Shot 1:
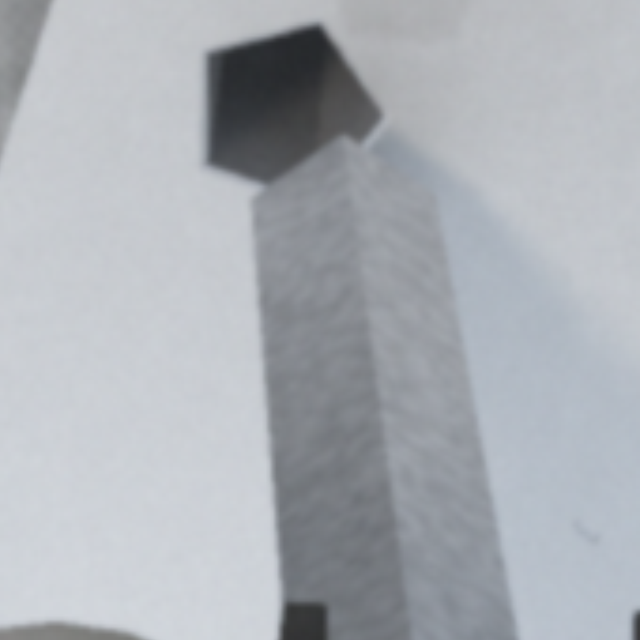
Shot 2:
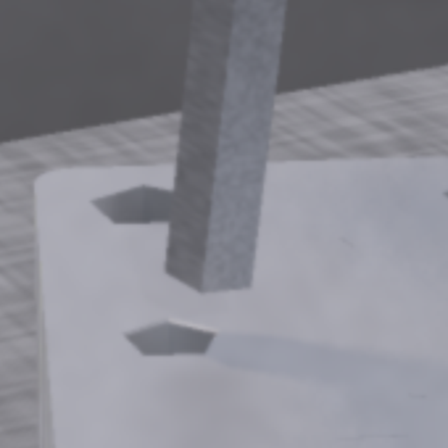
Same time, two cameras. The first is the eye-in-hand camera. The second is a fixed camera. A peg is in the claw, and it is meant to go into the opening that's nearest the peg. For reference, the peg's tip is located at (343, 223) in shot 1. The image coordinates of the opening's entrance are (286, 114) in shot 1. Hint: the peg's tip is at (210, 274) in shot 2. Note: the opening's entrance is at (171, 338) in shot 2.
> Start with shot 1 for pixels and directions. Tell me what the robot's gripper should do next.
Swing the peg's tail end 4° to the left and 5° nearer to the camera, pivoting on its tip. Twist it 20° clockwise, as seen from its tail end. Move the peg 3.0 mm to the left and 2.7 mm nearer to the camera. Then guide it straight in.
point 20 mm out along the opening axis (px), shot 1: (272, 264)
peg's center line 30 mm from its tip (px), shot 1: (387, 568)
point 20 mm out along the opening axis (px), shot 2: (170, 140)
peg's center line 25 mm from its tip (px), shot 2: (239, 27)
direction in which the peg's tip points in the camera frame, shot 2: [-0.11, 0.94, 0.33]
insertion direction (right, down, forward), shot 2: [0.00, 0.96, 0.27]
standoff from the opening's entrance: 7.1 mm
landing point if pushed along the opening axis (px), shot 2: (210, 343)
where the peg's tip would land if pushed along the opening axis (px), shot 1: (345, 172)
